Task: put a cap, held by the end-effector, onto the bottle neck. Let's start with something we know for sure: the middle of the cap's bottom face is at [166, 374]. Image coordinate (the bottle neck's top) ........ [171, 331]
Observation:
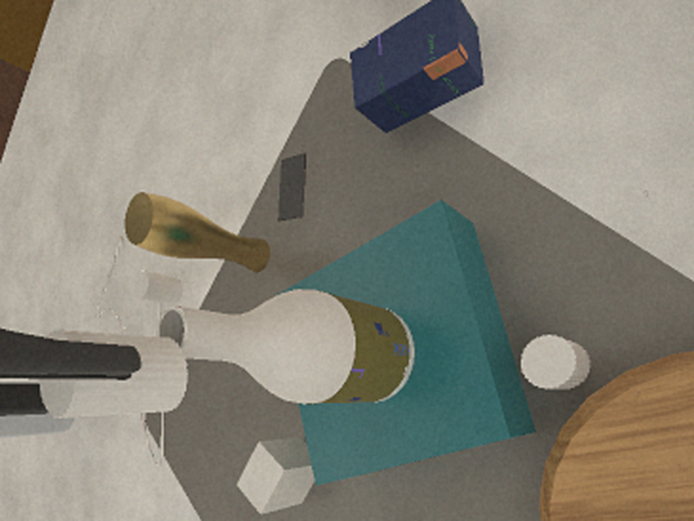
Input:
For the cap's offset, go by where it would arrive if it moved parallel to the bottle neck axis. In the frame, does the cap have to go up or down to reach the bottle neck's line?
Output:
It has to go up in the frame.
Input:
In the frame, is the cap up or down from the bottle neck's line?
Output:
It's down from the line in the frame.
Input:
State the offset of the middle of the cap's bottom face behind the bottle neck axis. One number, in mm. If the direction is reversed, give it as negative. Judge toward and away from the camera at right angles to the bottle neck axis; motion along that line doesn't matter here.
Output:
-2.5
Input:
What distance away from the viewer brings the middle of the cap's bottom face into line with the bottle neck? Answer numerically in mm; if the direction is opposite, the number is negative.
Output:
2.5
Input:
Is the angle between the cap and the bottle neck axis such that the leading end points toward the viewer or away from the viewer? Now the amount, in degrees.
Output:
Toward, 1 degree
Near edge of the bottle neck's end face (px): [186, 331]
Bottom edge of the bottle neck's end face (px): [169, 357]
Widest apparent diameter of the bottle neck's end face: 52 px
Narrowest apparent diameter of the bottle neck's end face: 30 px
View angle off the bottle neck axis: 58 degrees
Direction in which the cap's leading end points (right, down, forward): [0.59, -0.01, 0.81]
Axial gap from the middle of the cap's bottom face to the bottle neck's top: 2.3 mm
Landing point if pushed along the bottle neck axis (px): [173, 374]
